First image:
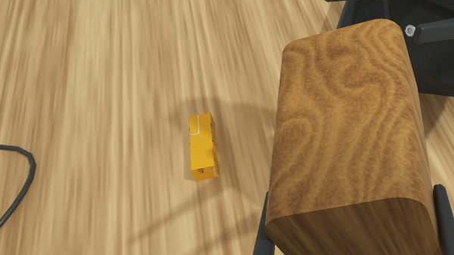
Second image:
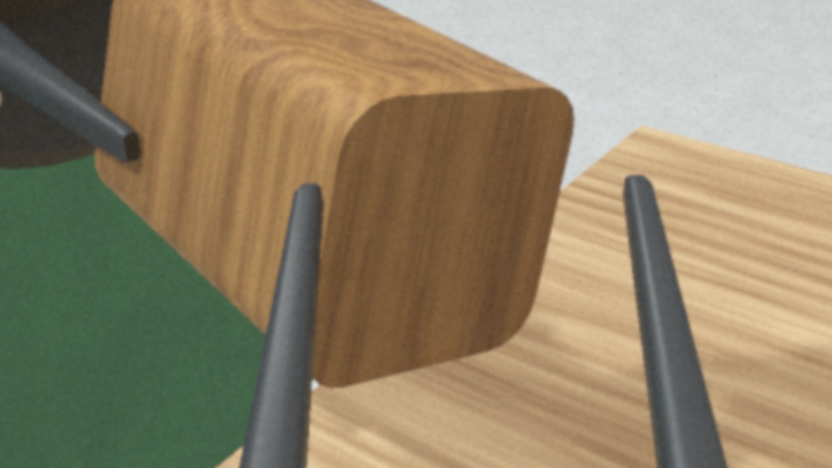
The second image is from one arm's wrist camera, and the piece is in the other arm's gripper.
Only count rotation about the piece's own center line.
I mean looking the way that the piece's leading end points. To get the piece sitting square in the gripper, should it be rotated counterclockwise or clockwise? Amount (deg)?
15.2 deg clockwise

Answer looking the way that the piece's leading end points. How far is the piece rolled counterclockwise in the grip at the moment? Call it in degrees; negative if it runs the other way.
15.2

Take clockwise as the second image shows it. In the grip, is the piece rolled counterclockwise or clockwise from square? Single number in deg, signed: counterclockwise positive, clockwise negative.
-15.2
